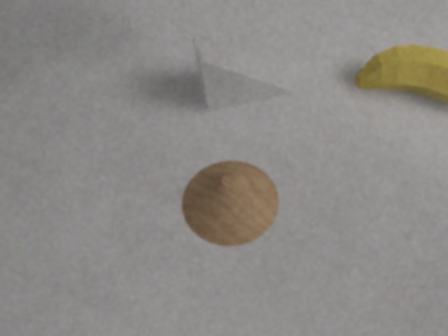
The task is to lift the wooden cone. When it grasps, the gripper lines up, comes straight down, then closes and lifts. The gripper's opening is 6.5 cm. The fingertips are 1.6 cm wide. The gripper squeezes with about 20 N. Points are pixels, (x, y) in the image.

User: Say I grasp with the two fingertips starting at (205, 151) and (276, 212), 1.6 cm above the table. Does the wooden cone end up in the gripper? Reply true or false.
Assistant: false
